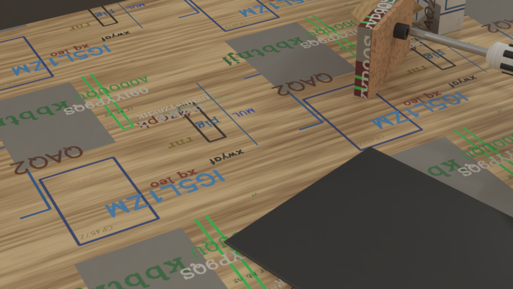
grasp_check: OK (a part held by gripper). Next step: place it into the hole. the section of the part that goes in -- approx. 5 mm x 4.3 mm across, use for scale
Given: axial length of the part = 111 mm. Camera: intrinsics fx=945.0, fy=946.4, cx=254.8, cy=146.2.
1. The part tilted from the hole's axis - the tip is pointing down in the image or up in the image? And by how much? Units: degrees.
Up, 3 degrees

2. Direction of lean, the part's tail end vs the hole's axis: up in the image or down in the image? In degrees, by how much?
Down, 3 degrees

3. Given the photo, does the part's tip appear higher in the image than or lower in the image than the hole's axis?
Higher

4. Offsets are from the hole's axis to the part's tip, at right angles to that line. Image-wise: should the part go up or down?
Down

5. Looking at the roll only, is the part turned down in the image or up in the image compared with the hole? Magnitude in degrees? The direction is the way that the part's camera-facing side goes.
Hard to tell from this view: somewhere between 41 degrees up and 13 degrees down. I'd look again from closer, or from another side.

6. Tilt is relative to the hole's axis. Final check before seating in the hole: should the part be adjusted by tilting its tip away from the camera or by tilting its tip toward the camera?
It should be adjusted by tilting its tip 7° toward the camera.

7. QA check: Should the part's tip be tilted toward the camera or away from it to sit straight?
The tip should be tilted 7° toward the camera.

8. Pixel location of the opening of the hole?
(407, 32)

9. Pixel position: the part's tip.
(410, 31)

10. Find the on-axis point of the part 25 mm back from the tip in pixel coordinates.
(450, 42)

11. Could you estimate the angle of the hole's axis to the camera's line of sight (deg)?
74 degrees

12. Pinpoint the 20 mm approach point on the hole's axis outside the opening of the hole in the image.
(440, 39)

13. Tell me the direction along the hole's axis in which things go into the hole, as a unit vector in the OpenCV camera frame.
[-0.89, -0.25, 0.39]

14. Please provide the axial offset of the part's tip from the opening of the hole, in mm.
1.9 mm

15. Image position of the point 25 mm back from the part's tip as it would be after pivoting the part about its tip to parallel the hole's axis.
(452, 40)

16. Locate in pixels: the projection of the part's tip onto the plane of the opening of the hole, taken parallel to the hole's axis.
(407, 30)
